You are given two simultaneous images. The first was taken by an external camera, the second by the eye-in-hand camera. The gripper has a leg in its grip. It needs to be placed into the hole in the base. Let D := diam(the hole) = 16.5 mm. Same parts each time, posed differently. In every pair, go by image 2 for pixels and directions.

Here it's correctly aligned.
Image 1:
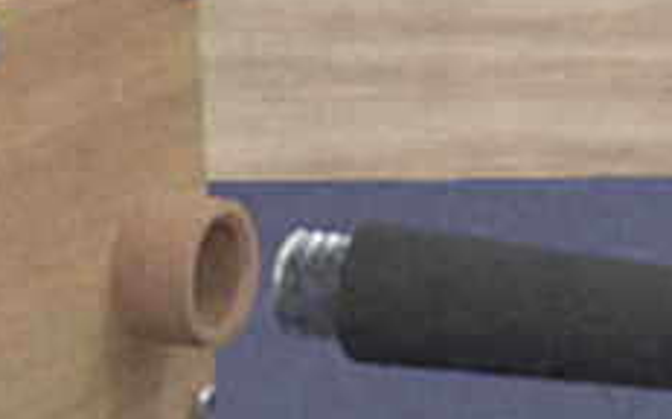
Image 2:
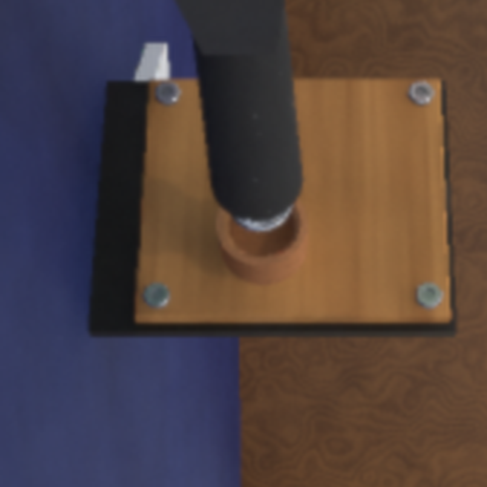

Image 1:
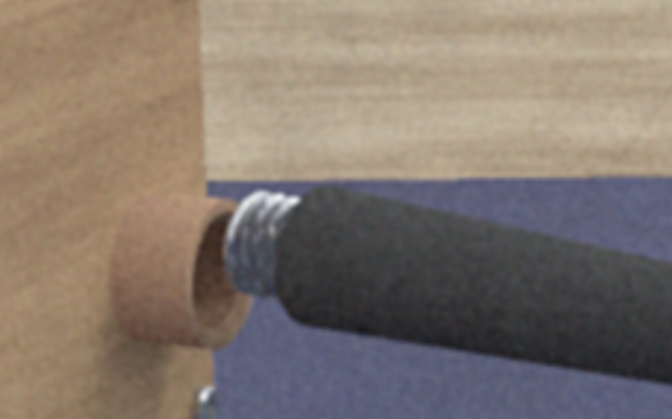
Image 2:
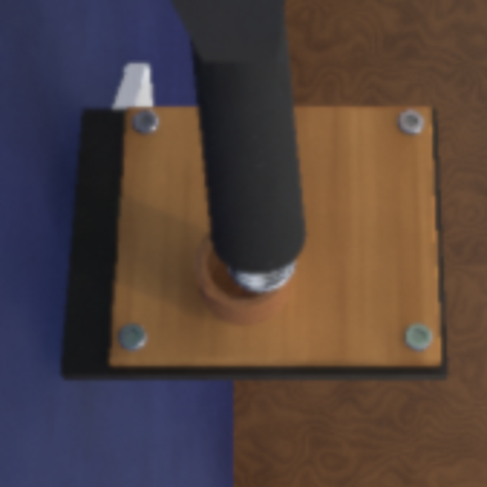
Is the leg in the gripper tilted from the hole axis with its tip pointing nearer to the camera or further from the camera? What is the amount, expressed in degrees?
nearer, 10 deg

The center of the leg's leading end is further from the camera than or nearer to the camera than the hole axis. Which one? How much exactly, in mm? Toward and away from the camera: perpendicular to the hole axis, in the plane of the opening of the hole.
nearer, 3.0 mm
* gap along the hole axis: 4.2 mm

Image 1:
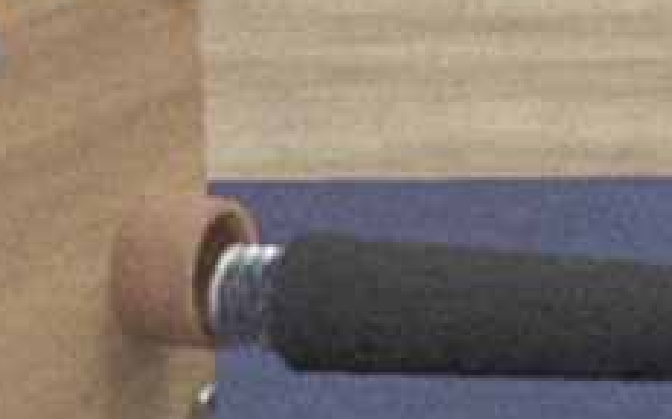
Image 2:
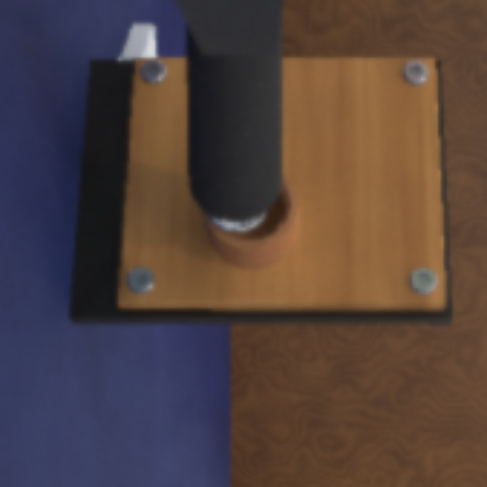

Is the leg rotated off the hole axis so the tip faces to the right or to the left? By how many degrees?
left, 3 deg
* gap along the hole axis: 1.5 mm

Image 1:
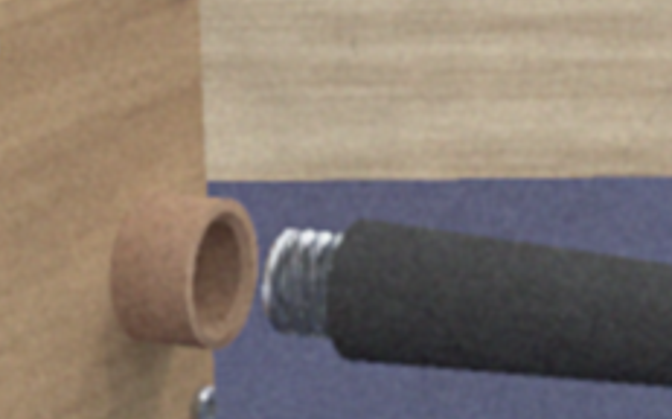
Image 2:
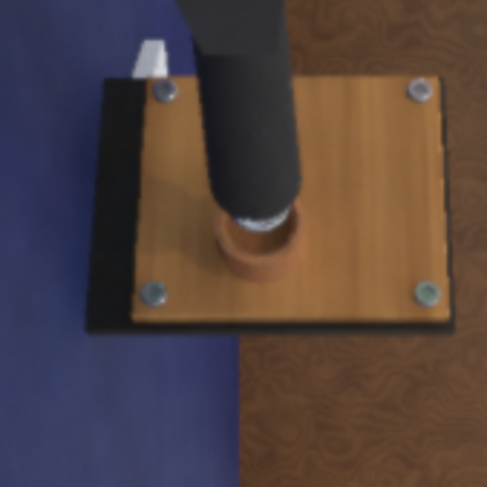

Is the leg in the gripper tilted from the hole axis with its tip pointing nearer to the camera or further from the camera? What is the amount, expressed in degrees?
0 deg

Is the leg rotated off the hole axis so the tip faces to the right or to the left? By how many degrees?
0 deg

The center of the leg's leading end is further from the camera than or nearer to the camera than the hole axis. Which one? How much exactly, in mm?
further, 0.1 mm
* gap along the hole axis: 10.4 mm

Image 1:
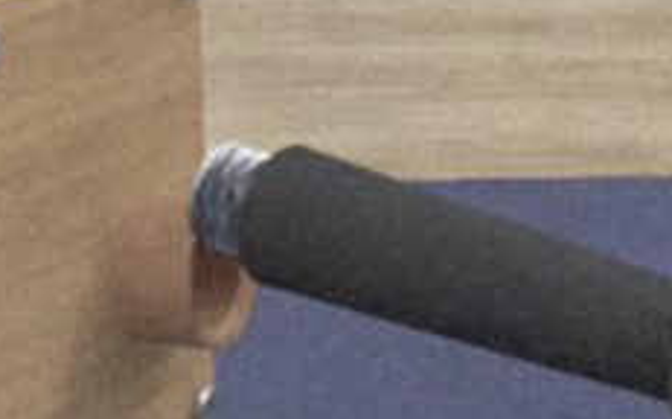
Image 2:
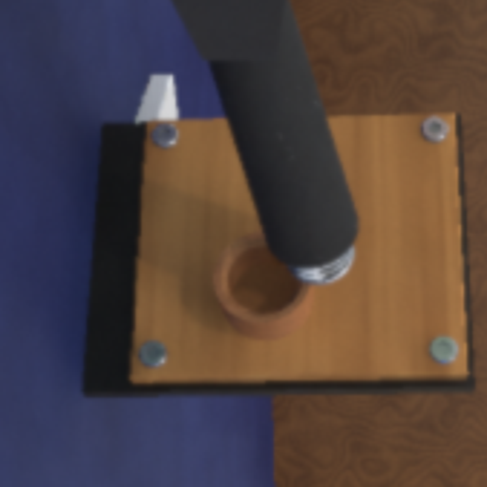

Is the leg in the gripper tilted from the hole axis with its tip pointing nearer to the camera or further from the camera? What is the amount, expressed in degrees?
nearer, 11 deg

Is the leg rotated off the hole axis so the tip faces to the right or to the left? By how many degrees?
right, 6 deg

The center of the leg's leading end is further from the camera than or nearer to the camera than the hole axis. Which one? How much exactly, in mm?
further, 1.6 mm
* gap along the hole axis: 1.7 mm

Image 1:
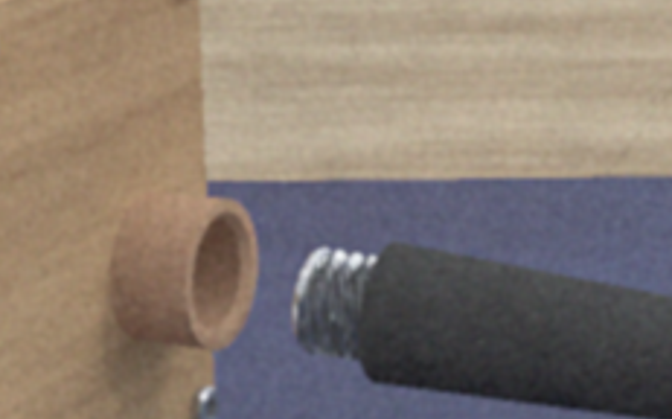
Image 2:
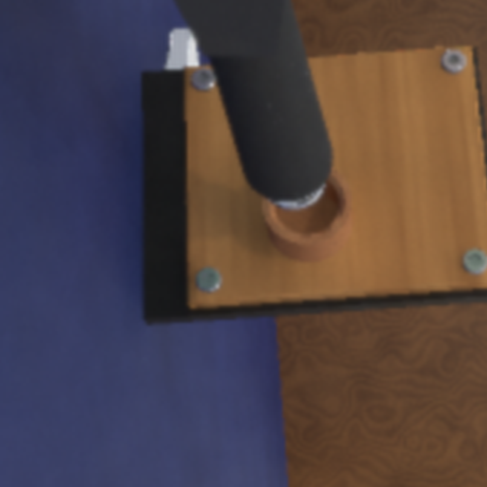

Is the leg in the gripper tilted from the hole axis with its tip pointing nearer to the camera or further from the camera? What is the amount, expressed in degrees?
further, 1 deg

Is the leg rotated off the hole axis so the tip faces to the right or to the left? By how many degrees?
right, 3 deg

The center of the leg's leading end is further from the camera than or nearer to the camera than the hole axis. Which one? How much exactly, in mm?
nearer, 0.5 mm
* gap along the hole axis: 14.6 mm
